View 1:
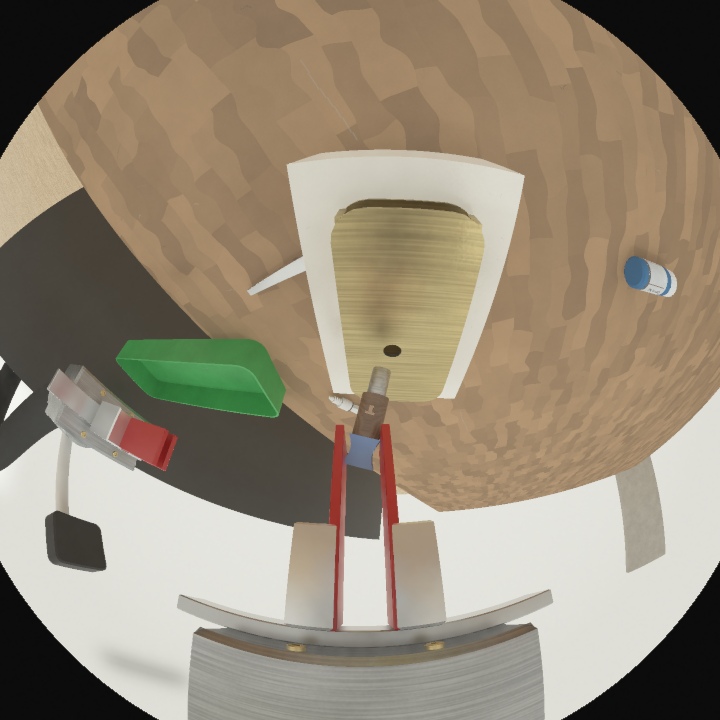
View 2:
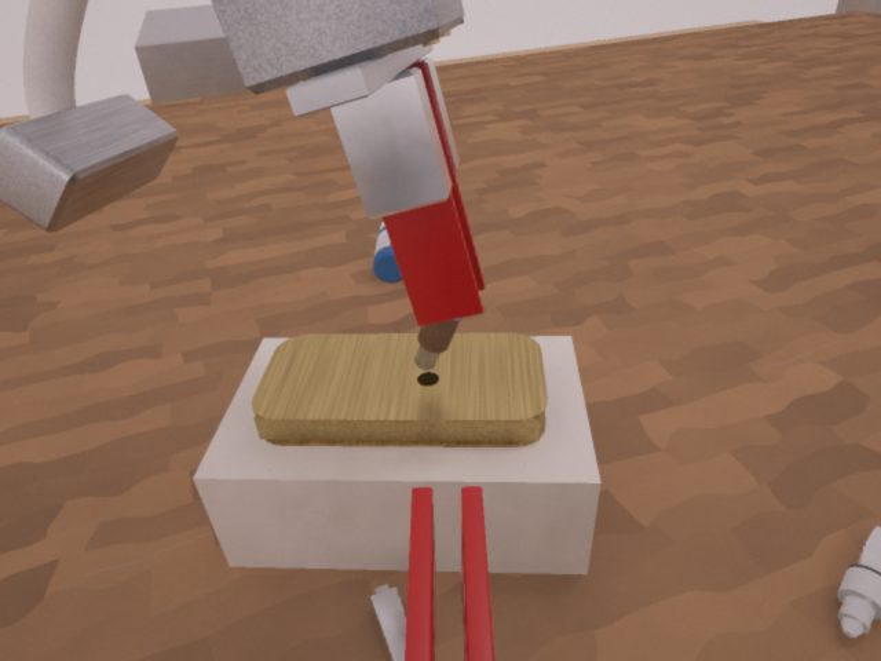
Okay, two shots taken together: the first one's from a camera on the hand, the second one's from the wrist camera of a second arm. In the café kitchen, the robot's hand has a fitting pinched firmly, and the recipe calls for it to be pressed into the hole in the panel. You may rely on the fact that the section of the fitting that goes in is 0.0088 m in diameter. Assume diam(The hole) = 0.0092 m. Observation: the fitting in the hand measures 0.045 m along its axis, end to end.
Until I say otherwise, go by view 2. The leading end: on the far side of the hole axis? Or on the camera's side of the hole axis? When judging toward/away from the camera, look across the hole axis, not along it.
Camera's side
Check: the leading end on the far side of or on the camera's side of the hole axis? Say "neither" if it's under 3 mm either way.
Camera's side
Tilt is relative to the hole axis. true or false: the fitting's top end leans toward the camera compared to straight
true
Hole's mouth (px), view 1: (392, 351)
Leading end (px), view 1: (382, 369)
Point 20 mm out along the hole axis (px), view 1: (391, 383)
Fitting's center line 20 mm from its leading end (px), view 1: (372, 411)
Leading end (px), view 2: (424, 362)
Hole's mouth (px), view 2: (428, 379)
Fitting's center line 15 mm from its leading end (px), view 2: (435, 336)
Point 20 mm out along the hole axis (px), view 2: (424, 339)
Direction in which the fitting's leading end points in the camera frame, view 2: [-0.27, 0.66, 0.70]
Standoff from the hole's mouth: 12 mm
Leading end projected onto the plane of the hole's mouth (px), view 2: (426, 386)
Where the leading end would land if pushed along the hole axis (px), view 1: (383, 350)
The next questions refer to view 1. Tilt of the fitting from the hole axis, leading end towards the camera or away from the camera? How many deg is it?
20 deg towards
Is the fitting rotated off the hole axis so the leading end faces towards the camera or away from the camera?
Towards
